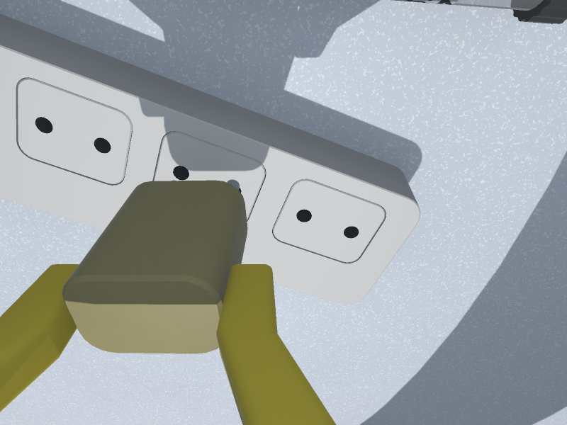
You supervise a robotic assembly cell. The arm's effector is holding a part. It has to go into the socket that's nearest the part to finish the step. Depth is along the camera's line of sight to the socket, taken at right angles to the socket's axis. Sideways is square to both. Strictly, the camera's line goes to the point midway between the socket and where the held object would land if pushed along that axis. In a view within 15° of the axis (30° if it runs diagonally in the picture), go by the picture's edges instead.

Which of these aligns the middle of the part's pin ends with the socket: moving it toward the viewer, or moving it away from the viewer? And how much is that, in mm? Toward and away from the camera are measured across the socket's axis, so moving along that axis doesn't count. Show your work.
Tip at [204, 185], socket at [207, 182]
Gap along the axis ≈ 9.0 mm
Pushed straight in, it lands at [209, 172]
Its miss has a component of 10.0 px toward the viewer
Scale that way ≈ 2.47 px/mm
Offset = 10.0 / 2.47 = 4.0 mm
Answer: Away, 4.0 mm
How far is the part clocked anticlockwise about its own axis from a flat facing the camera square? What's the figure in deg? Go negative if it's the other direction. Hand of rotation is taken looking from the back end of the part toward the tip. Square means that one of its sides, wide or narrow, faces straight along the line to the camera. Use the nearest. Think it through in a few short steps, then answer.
Across its tip, its midline runs from [169, 185] to [239, 184]
Square to the camera, that would run from [169, 170] to [237, 199]
So it's rolled about 28° anticlockwise
Answer: 28
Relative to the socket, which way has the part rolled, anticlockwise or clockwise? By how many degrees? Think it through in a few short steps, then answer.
Across its tip, its midline runs from [169, 185] to [239, 184]
Matched to the socket, that would run from [169, 173] to [238, 196]
So it's rolled about 23° anticlockwise
Answer: Anticlockwise, 23°
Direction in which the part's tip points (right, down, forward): [0.04, -0.55, 0.84]
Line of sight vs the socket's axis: 32°
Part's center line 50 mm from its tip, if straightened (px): [152, 297]
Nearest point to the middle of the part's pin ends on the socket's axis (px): [201, 195]
